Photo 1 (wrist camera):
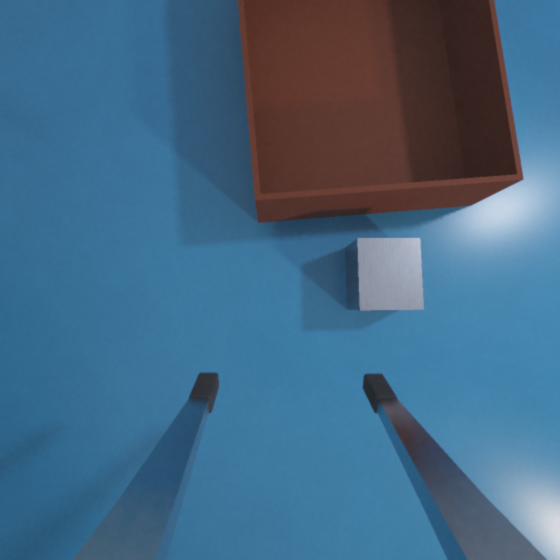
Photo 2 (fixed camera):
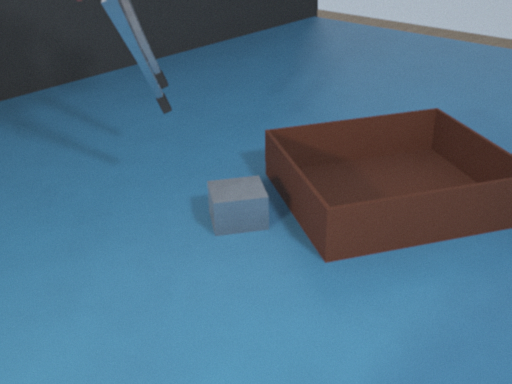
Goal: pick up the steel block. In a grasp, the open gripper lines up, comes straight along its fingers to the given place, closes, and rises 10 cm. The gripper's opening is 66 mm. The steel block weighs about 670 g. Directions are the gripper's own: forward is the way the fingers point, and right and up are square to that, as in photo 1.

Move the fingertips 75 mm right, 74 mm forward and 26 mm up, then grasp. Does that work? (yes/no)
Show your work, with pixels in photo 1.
Open fingertips: (348, 284) and (443, 285)
Their height above the table: 45 mm
Way in: clear.
Between the pads: nothing. They close 9 mm short of it.
Answer: no

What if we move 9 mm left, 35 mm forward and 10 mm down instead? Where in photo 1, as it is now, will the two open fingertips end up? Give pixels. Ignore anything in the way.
(215, 360) and (328, 361)

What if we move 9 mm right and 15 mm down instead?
(239, 408) and (378, 408)
